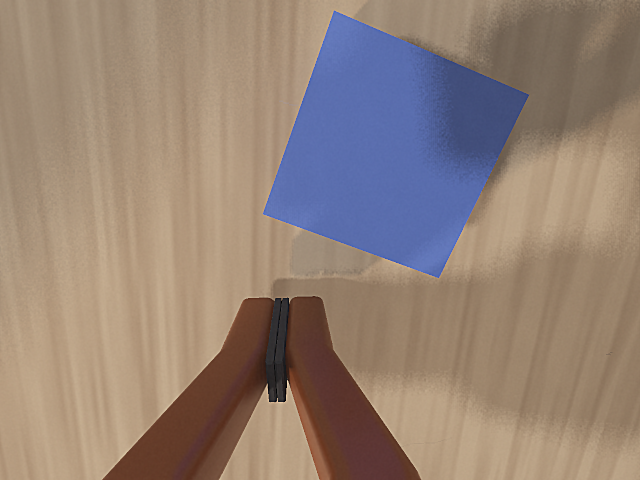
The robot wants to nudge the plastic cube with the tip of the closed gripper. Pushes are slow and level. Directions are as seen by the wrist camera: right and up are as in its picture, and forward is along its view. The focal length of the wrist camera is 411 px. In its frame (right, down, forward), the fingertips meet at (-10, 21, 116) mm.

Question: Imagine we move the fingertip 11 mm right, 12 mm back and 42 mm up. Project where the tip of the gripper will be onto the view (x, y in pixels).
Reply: (320, 155)

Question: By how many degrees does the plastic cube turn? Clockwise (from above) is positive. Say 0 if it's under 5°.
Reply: 15

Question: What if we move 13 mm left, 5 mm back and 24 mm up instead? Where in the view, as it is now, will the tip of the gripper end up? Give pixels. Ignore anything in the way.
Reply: (233, 229)

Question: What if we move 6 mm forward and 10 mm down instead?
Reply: (285, 343)
